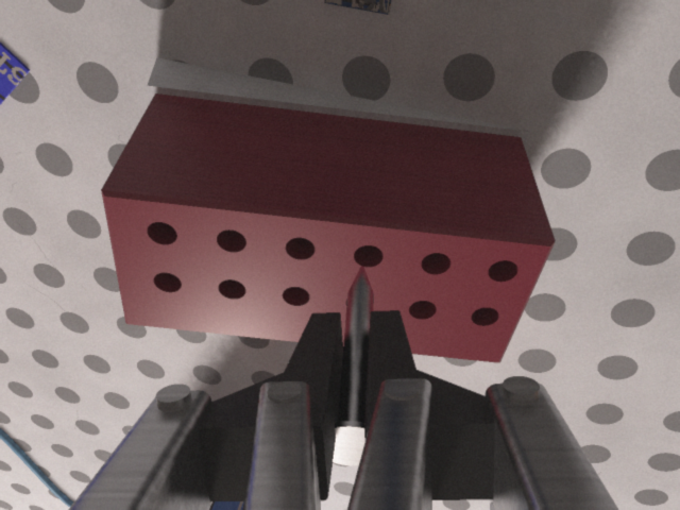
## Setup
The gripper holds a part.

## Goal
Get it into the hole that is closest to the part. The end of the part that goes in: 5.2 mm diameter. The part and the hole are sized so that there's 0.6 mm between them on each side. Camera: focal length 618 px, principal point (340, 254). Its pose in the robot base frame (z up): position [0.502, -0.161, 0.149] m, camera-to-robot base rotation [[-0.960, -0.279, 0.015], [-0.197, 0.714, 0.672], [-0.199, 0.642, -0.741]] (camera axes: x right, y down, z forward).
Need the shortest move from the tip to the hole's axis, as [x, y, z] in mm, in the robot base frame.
[-1.9, 3.2, -0.3]
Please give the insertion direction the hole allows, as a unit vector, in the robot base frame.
[0.16, 0.01, -0.99]
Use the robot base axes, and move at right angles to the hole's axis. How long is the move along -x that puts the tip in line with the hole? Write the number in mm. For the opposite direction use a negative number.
1.9
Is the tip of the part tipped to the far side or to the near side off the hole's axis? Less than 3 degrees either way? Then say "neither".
neither
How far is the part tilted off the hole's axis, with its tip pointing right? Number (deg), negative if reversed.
1
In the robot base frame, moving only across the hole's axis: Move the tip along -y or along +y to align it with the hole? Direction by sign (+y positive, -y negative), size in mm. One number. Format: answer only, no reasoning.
3.2
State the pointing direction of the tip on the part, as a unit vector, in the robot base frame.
[0.13, 0.01, -0.99]
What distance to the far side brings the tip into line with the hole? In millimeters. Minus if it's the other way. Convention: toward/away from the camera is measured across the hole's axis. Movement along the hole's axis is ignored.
3.5
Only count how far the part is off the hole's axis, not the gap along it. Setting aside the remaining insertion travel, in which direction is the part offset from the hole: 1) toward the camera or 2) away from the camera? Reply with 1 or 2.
1
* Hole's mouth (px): (368, 256)
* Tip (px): (362, 267)
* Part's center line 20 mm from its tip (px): (358, 343)
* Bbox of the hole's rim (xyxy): [353, 245, 383, 267]
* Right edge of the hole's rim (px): (383, 256)
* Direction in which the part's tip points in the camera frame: [0.07, -0.67, 0.74]
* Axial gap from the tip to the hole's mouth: 7.4 mm
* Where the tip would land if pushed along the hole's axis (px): (362, 244)
